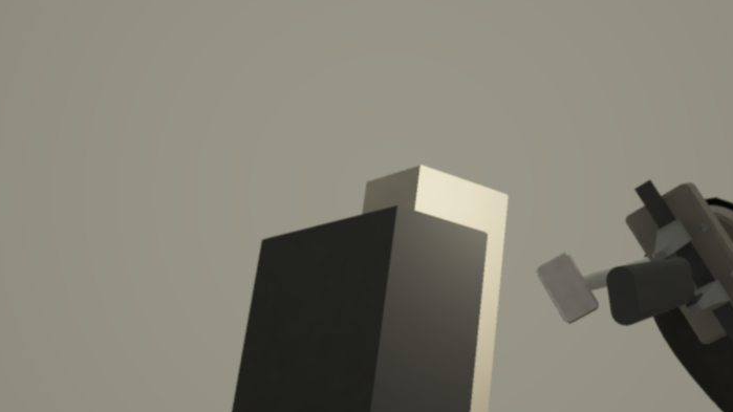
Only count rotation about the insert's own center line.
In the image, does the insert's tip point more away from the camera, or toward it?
toward
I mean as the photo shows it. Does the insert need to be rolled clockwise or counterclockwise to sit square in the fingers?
counterclockwise
